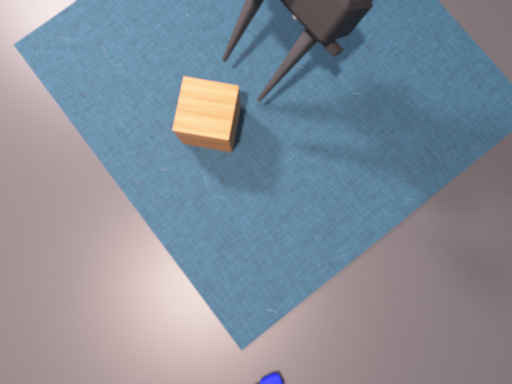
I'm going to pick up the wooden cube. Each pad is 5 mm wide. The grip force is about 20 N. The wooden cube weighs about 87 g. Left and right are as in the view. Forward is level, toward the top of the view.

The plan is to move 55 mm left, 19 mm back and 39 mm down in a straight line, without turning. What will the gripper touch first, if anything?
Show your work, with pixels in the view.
Path of the gripper's tip: (241, 80) to (191, 112)
Height above the table: 42 mm to 4 mm
After 25 mm, a finger hits the wooden cube at (236, 111).
Answer: The wooden cube
